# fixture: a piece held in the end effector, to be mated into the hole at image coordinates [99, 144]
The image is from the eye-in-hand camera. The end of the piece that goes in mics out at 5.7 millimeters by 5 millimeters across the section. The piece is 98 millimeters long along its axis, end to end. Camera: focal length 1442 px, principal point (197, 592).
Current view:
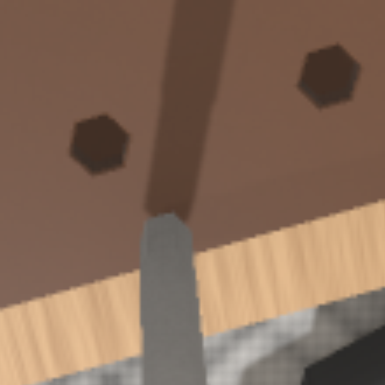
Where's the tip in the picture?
(165, 236)

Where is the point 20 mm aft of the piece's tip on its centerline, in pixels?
(170, 317)

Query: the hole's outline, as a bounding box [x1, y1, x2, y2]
[71, 115, 128, 173]

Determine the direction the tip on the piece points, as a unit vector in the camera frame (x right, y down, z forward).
[-0.04, -0.59, 0.81]

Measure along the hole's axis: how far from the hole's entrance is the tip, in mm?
2 mm

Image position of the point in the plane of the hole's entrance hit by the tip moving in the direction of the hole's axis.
(165, 228)

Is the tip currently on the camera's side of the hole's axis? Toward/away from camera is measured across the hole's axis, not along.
no

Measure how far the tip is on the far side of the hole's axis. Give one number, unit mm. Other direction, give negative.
+9

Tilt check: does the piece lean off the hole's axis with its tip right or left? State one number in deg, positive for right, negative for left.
-1

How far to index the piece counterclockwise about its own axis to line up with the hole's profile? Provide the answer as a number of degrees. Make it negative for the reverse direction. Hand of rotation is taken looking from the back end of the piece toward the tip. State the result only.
+2

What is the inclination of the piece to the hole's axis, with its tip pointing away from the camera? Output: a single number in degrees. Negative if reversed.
0

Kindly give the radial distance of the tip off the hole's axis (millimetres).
11
